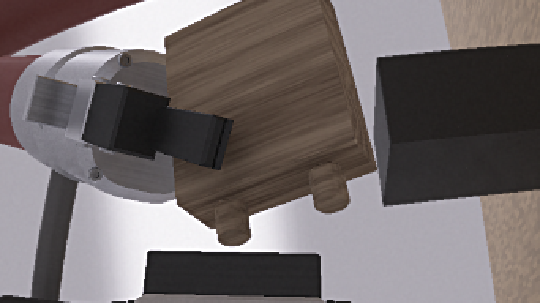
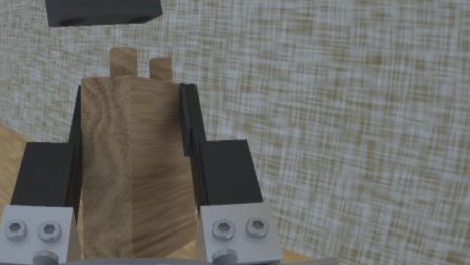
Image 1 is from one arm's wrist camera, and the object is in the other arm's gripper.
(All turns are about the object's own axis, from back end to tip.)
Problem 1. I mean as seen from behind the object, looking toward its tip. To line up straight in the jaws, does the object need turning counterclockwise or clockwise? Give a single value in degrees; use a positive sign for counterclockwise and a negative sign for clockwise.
-29
